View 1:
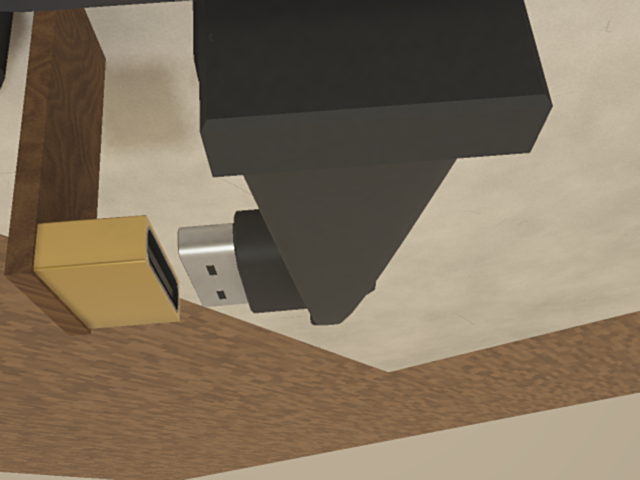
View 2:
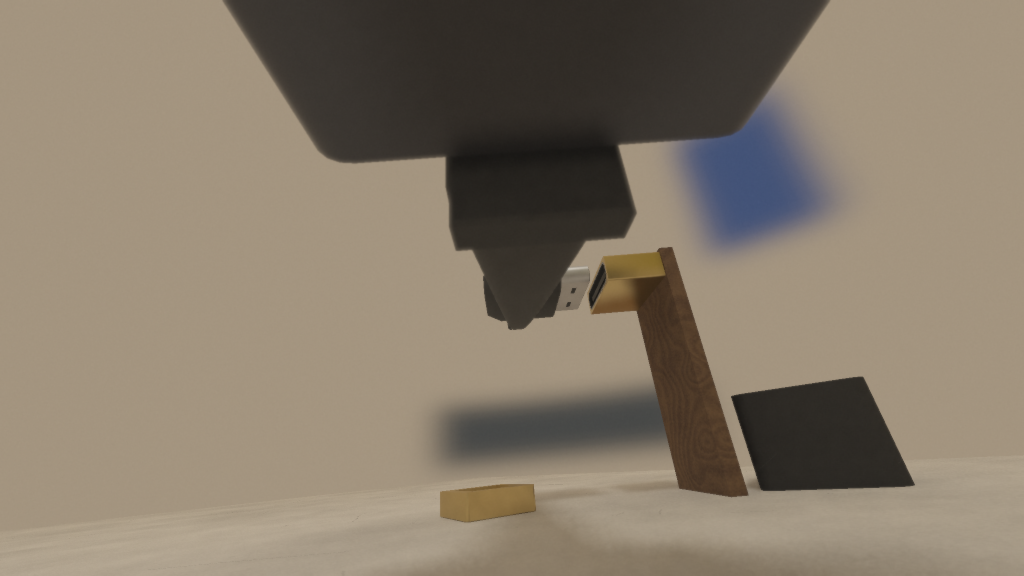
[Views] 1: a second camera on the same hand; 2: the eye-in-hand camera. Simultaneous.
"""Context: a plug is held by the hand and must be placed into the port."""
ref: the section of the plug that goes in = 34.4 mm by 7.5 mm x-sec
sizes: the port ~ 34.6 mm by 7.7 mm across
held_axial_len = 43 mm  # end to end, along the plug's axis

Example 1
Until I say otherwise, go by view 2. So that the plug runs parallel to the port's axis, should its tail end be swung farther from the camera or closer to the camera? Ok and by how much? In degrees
Farther, 1 deg
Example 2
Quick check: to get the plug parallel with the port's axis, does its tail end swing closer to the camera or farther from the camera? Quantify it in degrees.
Farther, 1 deg
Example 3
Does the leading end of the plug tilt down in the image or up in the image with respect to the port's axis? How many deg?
0 deg
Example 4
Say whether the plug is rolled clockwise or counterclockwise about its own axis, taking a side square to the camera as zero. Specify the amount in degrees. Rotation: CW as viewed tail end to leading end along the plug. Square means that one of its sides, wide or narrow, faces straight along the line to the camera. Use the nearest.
Counterclockwise, 24 deg
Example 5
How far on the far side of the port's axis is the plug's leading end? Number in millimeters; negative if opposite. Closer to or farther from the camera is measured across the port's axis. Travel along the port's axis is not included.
0.0
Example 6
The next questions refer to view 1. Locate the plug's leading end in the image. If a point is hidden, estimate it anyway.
(192,270)
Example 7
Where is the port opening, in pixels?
(164,272)
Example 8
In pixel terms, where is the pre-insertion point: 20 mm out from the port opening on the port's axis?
(250,265)
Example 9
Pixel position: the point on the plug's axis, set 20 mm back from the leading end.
(277,262)
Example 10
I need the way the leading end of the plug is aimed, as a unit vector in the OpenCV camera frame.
[-1.00, 0.09, -0.02]
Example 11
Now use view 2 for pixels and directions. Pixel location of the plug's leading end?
(582,289)
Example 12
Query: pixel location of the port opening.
(596,287)
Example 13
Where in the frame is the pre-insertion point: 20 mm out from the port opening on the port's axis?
(551,291)
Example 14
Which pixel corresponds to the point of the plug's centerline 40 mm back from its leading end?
(491,296)
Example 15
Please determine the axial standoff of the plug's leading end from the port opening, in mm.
6.4 mm
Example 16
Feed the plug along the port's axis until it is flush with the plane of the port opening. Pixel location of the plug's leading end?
(596,287)
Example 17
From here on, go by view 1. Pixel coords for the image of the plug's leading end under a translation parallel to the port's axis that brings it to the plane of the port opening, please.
(164,272)
